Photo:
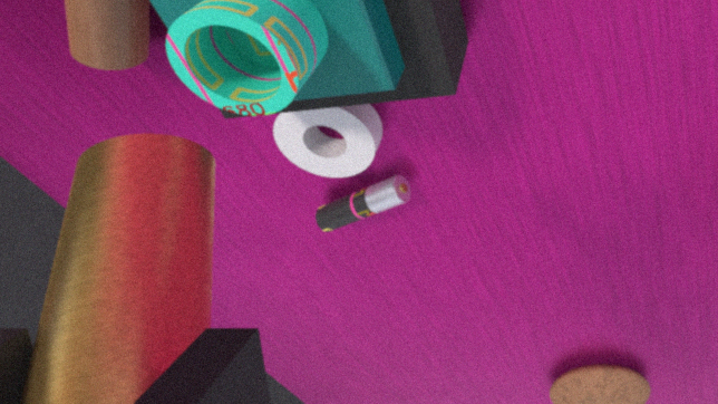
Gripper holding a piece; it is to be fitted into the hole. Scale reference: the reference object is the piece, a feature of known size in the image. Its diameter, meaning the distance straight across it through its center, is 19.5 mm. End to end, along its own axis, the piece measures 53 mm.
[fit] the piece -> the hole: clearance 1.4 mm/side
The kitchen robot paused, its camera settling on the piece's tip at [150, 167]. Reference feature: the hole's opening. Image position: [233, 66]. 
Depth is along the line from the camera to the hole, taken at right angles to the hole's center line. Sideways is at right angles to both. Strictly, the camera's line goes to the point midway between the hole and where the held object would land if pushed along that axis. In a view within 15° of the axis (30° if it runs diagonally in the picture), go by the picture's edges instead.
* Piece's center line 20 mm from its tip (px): [137, 271]
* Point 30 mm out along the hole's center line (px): [151, 148]
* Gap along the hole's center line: 35.5 mm
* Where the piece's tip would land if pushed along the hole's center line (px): [248, 65]
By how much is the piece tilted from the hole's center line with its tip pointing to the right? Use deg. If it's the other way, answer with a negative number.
-26.2
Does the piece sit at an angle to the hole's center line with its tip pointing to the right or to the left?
Left
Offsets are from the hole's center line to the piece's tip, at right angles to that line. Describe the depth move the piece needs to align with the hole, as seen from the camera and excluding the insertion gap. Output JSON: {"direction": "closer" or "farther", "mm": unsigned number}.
{"direction": "farther", "mm": 2.9}
